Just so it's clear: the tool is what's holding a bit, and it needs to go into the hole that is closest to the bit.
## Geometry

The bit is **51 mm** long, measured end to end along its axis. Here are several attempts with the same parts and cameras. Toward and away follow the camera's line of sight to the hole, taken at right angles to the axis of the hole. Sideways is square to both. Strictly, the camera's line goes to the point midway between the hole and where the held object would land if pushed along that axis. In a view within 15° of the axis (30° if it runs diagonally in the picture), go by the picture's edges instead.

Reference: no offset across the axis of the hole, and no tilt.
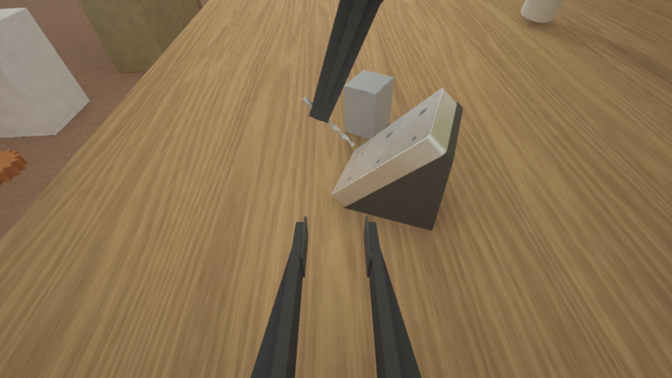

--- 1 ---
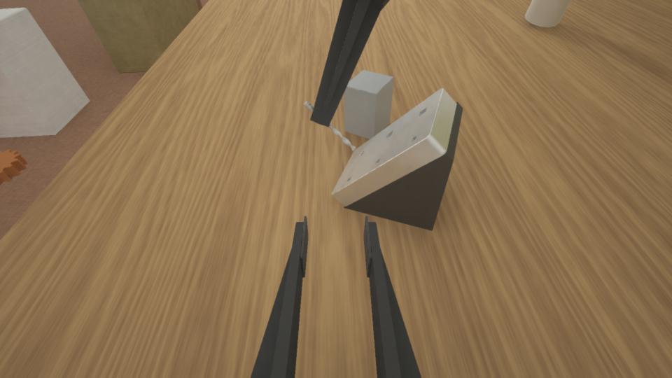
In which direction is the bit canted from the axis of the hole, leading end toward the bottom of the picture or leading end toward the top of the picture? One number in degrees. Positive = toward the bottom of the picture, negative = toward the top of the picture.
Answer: 0
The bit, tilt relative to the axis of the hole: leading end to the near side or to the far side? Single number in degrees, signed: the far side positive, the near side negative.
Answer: 1
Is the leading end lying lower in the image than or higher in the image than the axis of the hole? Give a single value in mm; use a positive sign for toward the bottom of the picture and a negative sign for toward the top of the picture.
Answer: 1.5
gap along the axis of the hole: 6.9 mm

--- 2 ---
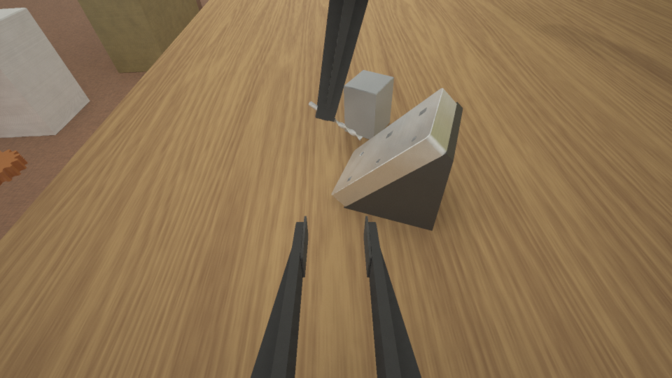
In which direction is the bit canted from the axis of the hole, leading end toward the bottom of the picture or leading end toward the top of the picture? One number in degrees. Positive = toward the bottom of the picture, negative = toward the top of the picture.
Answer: -9
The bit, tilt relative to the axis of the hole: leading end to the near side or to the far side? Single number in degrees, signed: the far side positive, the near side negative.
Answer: -25
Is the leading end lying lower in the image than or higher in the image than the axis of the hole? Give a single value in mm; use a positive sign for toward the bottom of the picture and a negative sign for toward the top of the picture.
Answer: -7.9
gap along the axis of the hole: 8.7 mm
